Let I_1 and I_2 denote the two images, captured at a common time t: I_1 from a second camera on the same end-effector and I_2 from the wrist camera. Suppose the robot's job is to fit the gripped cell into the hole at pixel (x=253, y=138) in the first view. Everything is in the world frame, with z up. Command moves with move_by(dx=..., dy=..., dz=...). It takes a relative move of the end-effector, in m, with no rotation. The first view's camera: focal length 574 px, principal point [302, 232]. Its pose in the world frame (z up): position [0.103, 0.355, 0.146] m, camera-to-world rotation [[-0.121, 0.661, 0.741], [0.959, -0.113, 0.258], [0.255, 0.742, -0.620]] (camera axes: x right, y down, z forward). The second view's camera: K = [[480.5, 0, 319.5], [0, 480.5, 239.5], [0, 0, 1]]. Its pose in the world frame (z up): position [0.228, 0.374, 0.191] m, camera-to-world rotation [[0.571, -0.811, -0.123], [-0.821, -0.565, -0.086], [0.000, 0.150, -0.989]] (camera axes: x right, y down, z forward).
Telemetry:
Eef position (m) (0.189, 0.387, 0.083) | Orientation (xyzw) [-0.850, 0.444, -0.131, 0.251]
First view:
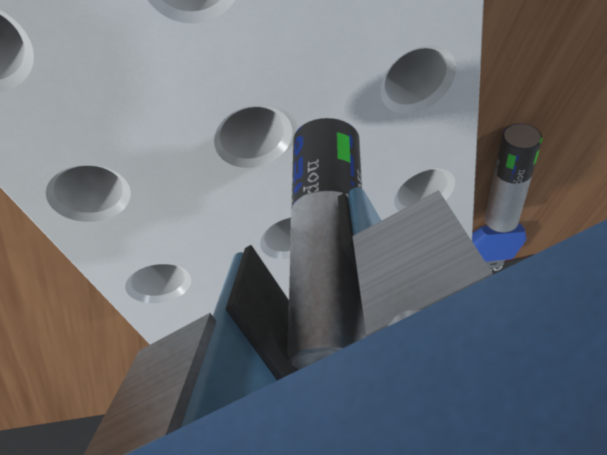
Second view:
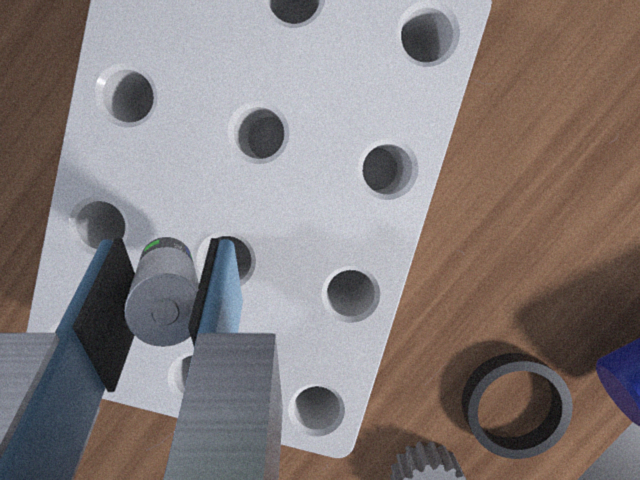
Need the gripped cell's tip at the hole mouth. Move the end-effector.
move_by(dx=0.007, dy=-0.013, dz=-0.011)
